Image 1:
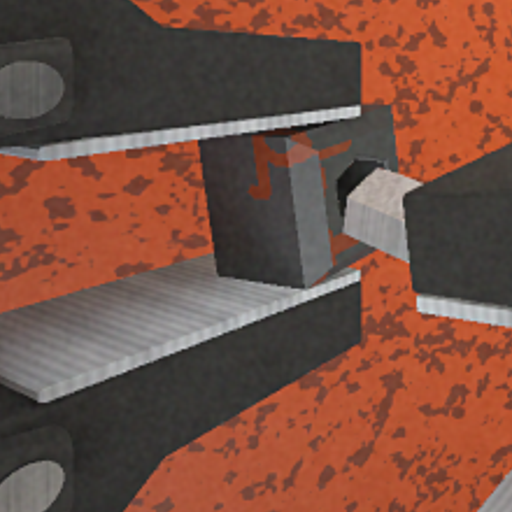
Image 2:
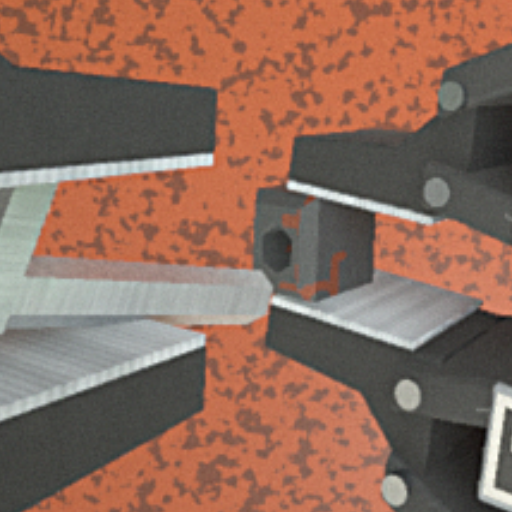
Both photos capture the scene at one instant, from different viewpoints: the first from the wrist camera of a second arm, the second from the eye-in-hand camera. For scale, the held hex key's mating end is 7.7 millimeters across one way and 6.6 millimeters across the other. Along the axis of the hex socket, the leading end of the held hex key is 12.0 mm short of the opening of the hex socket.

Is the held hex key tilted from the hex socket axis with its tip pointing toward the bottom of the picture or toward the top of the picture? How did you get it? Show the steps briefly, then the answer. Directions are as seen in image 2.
Tip at [256, 297]
30 mm back along its center line: [38, 291]
If it were straight, that would be at [20, 371]
The difference has a component of 72.7 px toward the top of the picture
At about 9.23 px/mm, that's 72.7 / 9.23 = 7.9 mm
Its rear end leans asin(7.9 / 30) = 15° that way, so its tip points toward the bottom of the picture
Final answer: down
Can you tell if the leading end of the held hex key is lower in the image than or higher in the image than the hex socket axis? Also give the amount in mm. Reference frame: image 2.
lower, 6.5 mm
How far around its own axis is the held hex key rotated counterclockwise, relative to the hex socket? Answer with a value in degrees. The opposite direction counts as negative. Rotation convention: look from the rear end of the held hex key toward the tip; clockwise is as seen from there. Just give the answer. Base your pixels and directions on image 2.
0
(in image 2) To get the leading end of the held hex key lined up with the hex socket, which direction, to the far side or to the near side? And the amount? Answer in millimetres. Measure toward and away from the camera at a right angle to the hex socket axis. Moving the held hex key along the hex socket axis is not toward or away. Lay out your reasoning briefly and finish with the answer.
Image 2: tip at [256, 297], hex socket at [275, 249]
Image 1: tip at [369, 200], hex socket at [364, 187]
Let g be the gap along the axis, d the offset away from image 2's camera, and s the offset downward in image 2
s ≈ 6.5 mm
In image 2 it looks 3.5 mm out along the axis: 0.78 g + 0.63 d - 0.02 s = 3.5
In image 1 it looks 1.3 mm across the axis (down is positive): -0.68 d - 0.74 s = 1.3
Solving: g = 11.9 mm, d = -9.0 mm
Final answer: far side, 9.0 mm
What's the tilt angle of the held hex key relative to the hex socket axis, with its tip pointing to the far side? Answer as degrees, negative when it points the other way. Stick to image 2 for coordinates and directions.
6
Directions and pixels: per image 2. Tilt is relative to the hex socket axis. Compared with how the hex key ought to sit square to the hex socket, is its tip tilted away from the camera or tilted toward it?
Away from the camera
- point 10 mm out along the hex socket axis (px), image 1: [431, 192]
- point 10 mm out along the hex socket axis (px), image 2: [222, 262]
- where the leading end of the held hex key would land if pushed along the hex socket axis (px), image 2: [319, 277]
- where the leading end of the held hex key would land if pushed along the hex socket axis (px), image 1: [281, 193]
